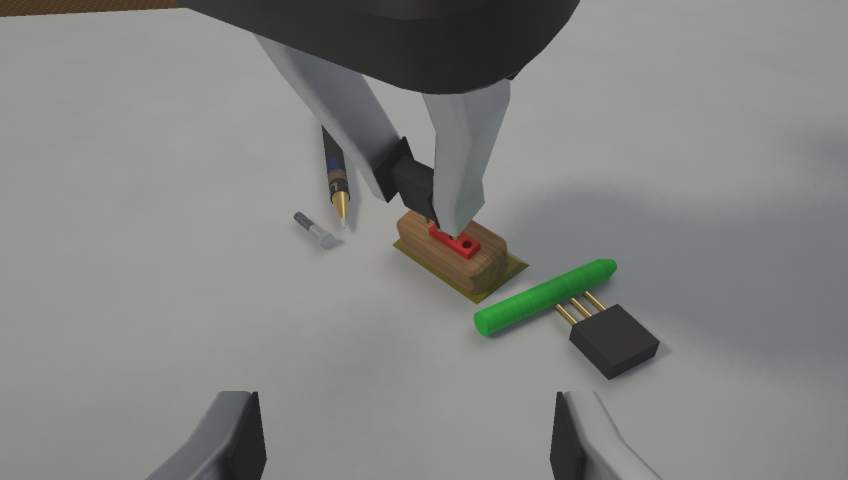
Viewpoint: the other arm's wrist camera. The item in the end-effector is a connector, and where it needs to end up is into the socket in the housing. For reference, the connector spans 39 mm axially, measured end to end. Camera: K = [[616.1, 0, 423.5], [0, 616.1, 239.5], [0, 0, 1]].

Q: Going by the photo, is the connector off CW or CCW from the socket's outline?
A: It's off 6° CCW.
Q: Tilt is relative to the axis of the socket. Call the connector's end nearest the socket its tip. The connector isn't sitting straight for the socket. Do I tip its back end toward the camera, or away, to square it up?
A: Away
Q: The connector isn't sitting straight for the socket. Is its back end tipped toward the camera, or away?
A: Toward
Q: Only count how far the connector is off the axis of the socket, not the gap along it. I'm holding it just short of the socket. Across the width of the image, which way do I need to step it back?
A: To the right.
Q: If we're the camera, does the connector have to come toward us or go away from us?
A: away from us
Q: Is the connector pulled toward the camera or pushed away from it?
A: pulled
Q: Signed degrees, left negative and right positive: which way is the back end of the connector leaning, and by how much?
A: -4°
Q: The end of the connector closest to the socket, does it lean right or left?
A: It leans right.
